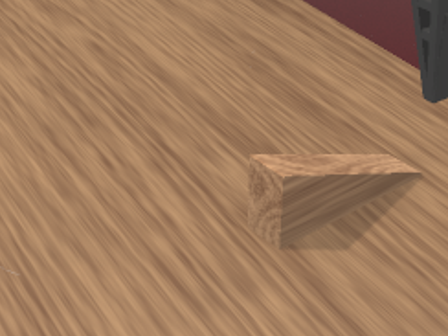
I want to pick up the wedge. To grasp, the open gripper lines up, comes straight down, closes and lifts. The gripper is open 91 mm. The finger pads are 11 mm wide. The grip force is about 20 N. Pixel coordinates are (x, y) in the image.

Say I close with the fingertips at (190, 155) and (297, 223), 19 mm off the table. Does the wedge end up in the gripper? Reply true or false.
true
